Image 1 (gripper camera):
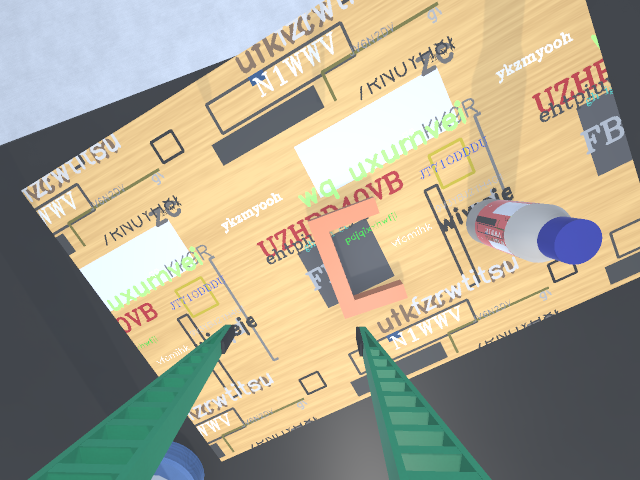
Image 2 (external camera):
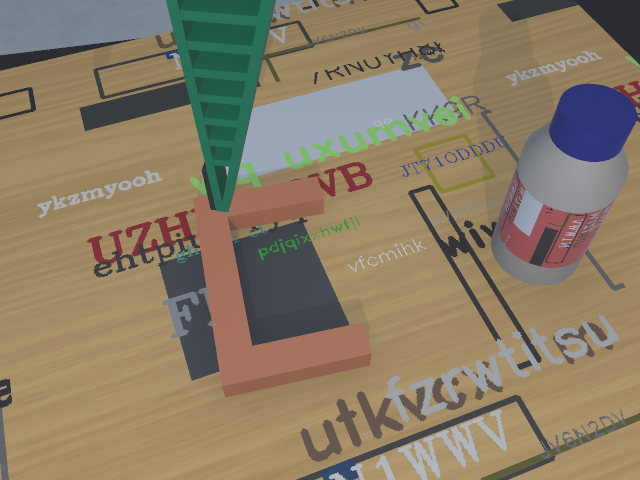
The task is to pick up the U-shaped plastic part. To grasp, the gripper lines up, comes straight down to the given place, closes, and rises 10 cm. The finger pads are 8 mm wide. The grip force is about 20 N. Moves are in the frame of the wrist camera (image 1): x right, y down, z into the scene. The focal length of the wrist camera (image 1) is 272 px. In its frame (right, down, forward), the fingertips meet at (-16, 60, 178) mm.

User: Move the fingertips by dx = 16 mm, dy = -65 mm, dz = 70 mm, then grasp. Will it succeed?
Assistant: Yes
